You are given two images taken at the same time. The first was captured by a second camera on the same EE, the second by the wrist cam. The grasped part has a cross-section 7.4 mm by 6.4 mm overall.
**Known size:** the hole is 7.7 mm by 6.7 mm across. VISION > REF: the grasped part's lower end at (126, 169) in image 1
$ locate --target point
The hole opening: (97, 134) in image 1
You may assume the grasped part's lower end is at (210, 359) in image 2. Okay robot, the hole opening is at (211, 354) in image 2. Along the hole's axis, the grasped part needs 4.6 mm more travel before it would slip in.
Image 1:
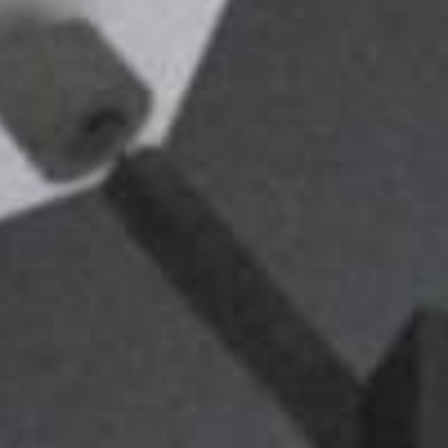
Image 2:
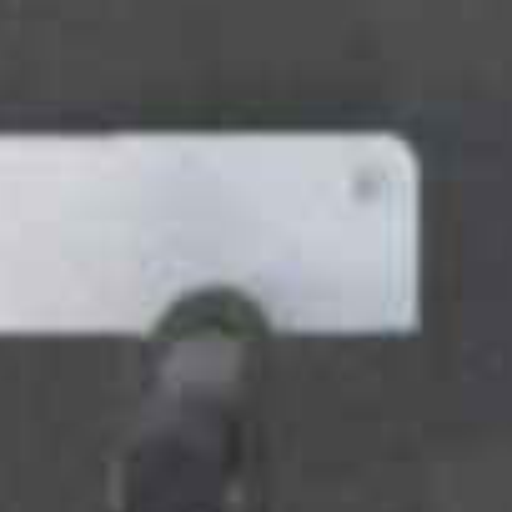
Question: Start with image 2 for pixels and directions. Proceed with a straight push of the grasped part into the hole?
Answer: Yes. It's lined up and straight, so slide it straight in.
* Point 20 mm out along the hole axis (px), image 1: (230, 291)
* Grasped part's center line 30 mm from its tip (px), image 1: (337, 417)
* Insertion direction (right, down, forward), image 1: [-0.65, -0.71, 0.27]
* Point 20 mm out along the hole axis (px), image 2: (203, 378)
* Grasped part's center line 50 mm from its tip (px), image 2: (183, 442)
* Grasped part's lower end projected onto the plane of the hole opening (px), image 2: (211, 354)
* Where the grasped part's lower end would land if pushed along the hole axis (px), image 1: (97, 134)
